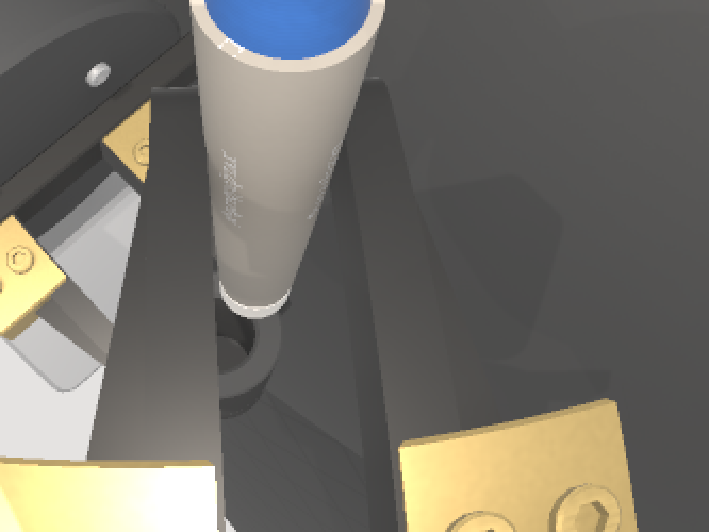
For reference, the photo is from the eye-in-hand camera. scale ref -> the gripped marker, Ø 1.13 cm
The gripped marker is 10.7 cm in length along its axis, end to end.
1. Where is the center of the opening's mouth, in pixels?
[216, 333]

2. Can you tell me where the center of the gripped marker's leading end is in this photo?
[254, 285]

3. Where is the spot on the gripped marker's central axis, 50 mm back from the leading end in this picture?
[268, 177]

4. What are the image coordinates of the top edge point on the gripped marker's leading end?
[254, 258]

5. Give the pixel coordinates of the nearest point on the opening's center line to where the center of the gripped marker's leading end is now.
[215, 327]

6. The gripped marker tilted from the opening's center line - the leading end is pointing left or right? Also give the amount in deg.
Right, 1°

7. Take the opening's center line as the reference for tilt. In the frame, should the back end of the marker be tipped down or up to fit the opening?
up

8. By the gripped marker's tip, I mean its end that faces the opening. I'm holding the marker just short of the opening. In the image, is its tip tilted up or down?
Up

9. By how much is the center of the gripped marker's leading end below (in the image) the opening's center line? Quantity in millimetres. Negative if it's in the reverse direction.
-6.8

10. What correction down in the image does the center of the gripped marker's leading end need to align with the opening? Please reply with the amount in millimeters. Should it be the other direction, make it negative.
+6.8
